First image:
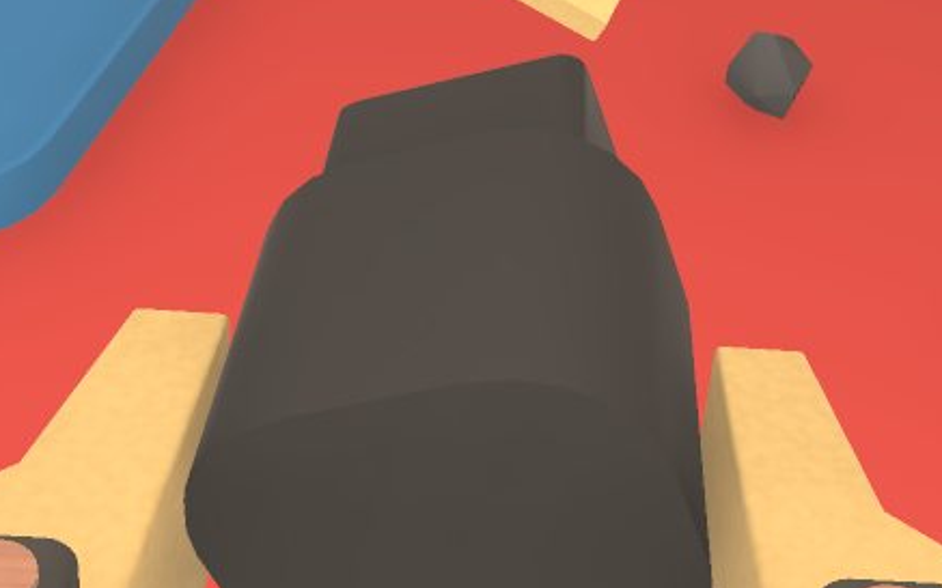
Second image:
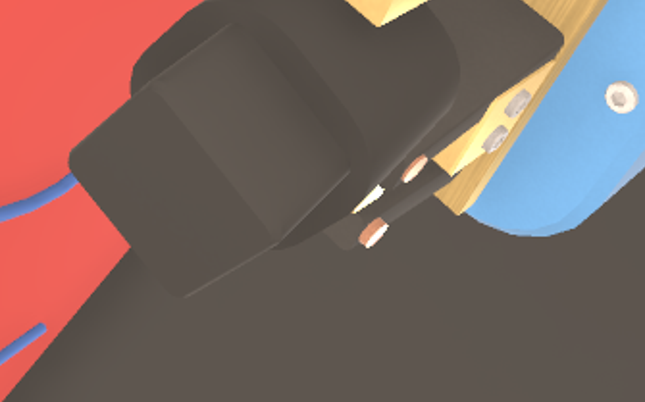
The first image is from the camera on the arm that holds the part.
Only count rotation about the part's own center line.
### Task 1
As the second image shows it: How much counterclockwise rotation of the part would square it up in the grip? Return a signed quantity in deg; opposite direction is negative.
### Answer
22

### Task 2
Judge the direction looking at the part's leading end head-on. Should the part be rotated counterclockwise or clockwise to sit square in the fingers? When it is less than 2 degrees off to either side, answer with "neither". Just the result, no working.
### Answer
counterclockwise

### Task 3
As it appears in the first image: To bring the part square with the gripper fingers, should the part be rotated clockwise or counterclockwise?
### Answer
clockwise

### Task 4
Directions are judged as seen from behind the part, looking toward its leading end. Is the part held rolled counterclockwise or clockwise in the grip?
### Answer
counterclockwise
